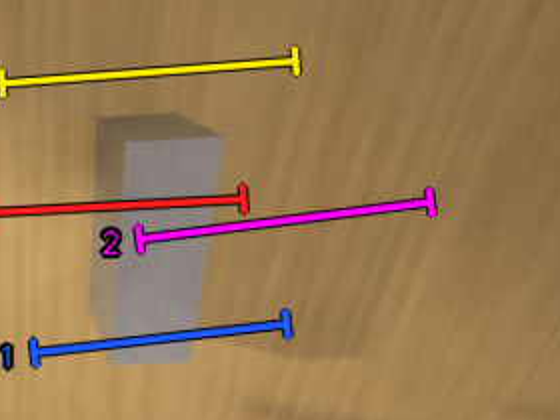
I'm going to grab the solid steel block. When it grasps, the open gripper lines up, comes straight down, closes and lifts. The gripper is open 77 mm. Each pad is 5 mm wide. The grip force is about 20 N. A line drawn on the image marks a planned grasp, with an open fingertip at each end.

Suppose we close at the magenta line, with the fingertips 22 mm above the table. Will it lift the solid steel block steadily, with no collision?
No.
